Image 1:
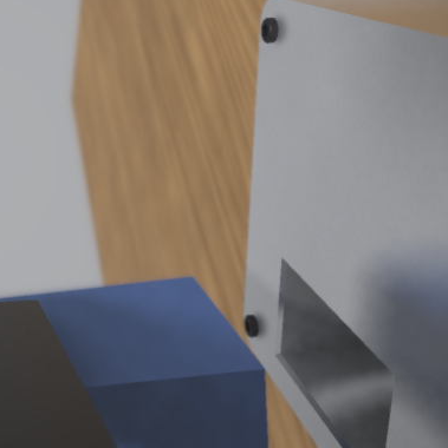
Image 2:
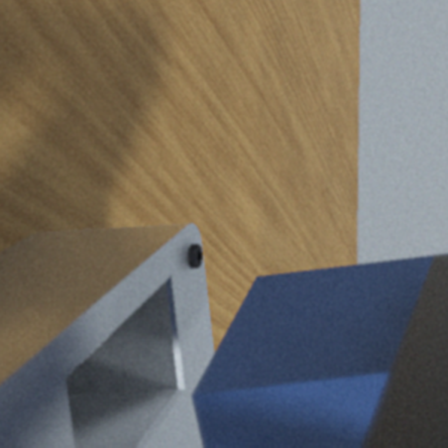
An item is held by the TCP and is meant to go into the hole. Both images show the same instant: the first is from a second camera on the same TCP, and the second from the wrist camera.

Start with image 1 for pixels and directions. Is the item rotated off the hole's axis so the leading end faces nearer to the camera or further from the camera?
nearer

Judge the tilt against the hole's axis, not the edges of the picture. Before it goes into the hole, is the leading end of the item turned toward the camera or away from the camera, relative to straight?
toward

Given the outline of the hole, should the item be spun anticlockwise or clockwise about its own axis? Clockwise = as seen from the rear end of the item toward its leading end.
clockwise
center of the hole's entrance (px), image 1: [324, 363]
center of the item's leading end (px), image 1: [226, 366]
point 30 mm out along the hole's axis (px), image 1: [125, 374]
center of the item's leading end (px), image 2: [239, 382]
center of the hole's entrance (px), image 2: [134, 384]
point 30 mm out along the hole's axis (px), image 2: [350, 373]
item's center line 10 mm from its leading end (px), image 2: [311, 374]
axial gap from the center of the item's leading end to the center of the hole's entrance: 14.7 mm
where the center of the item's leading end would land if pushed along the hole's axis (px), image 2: [134, 388]
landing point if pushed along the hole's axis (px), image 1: [325, 361]
